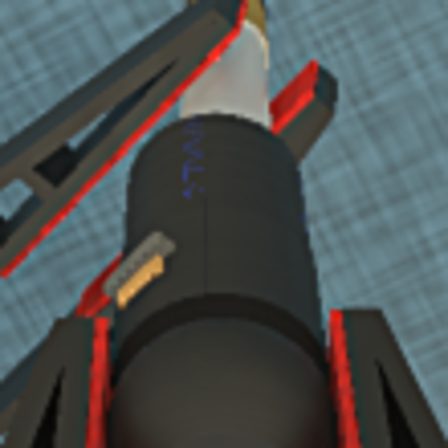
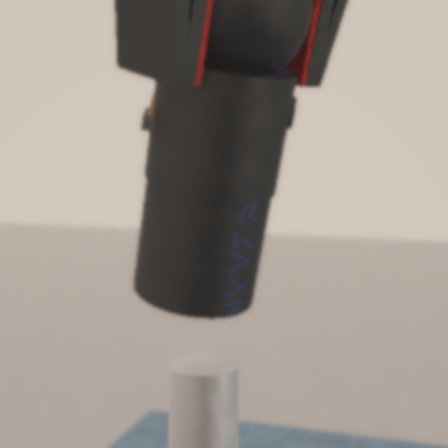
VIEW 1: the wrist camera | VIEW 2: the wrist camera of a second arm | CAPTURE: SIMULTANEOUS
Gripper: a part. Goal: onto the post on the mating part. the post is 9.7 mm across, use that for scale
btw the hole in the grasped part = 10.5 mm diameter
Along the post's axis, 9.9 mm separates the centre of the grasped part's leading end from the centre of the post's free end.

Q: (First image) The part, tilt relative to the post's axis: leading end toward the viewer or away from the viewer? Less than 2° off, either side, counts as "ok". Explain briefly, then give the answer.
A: If it were straight, the part would be seen about 18° from end-on
It's seen about 30° from end-on
Its tail end leans 30 - 18 = 12° away from the viewer, so its leading end points toward the viewer
Answer: Toward
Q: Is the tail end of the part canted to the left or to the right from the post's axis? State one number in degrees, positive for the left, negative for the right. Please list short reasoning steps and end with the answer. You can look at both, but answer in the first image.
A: Leading end at (214, 189)
30 mm back along its center line: (220, 381)
If it were straight, that would be at (212, 313)
The difference has a component of 8.2 px to the right
At about 12.98 px/mm, that's 8.2 / 12.98 = 0.6 mm
Its tail end leans asin(0.6 / 30) = 1° that way, so its leading end points to the left
Answer: -1
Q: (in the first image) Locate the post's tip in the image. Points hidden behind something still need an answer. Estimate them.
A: (225, 168)
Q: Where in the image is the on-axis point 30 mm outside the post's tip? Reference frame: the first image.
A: (225, 279)
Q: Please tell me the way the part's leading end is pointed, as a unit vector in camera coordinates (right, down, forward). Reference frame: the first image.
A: [-0.01, -0.44, 0.90]
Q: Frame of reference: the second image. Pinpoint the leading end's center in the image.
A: (192, 294)
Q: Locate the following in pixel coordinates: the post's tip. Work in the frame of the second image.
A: (203, 364)
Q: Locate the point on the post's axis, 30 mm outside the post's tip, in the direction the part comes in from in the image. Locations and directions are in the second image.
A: (203, 143)
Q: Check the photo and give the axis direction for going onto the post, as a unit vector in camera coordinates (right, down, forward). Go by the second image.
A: [0.00, 0.96, 0.28]
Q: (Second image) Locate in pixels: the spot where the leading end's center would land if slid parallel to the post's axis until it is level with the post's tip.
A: (193, 363)
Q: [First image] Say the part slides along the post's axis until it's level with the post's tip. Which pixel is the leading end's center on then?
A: (215, 157)
